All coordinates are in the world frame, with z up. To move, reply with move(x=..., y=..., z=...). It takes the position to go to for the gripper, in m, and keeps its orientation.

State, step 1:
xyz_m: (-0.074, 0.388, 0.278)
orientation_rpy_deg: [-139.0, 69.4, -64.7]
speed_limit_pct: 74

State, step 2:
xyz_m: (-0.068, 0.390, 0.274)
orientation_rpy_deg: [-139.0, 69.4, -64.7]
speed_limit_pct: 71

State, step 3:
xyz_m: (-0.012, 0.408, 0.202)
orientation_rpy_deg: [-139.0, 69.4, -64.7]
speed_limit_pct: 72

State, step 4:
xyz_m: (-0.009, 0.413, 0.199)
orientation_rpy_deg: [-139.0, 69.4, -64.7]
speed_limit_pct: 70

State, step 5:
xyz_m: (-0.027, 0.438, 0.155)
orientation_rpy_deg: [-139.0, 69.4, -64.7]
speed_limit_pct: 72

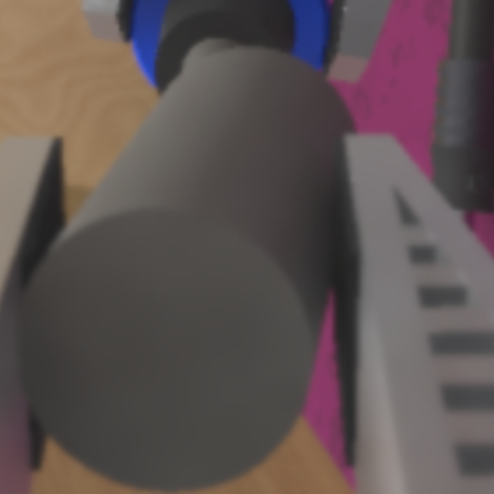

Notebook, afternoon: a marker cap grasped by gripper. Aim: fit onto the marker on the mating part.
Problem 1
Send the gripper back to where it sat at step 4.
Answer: move(x=-0.009, y=0.413, z=0.199)
